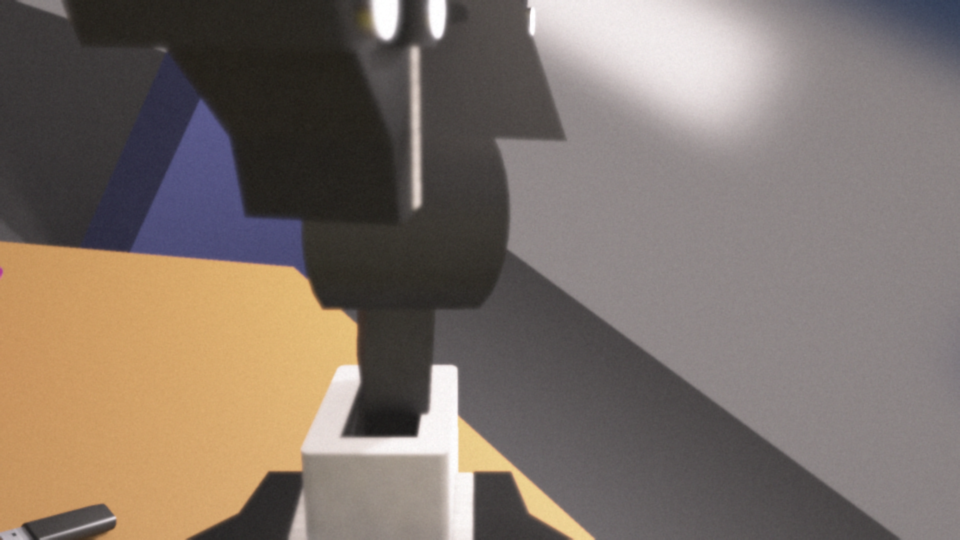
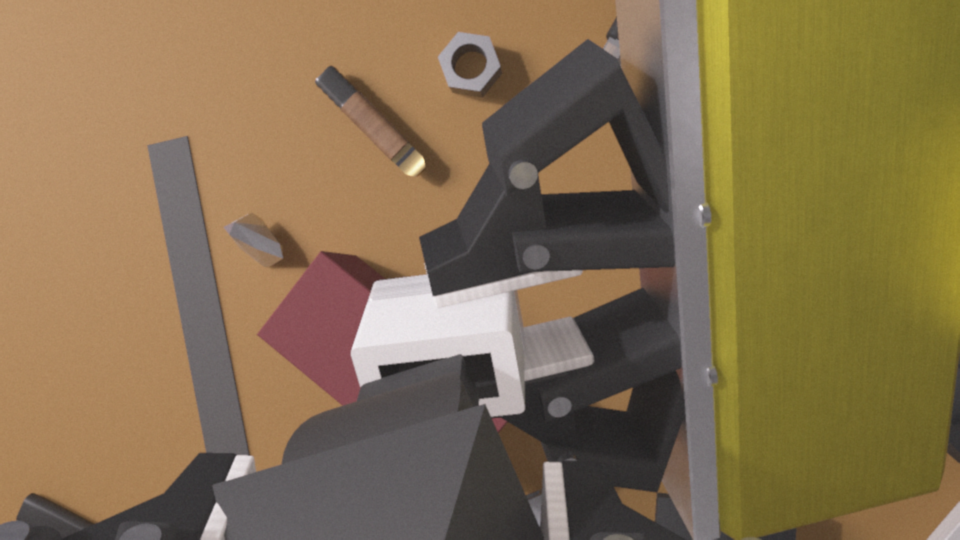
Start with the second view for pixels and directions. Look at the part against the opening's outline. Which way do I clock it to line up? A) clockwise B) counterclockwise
A
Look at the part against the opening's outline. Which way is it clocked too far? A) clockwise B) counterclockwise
B
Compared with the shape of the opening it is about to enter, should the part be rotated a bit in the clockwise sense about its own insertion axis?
Yes
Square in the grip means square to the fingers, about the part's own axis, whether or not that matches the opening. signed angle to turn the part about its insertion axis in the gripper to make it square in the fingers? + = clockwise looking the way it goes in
+21°
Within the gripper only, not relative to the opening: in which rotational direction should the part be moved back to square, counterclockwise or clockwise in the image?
Clockwise
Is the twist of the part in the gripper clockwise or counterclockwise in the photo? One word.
counterclockwise
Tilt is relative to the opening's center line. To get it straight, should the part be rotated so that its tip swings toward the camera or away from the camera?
Toward the camera
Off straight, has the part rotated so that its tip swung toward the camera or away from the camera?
Away from the camera
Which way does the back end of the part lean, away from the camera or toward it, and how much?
Toward the camera, 4 degrees.
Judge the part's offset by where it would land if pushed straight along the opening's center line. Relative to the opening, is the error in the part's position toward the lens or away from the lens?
Away from the lens
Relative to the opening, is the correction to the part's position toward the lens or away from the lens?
Toward the lens
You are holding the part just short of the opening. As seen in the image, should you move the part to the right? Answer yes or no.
Yes
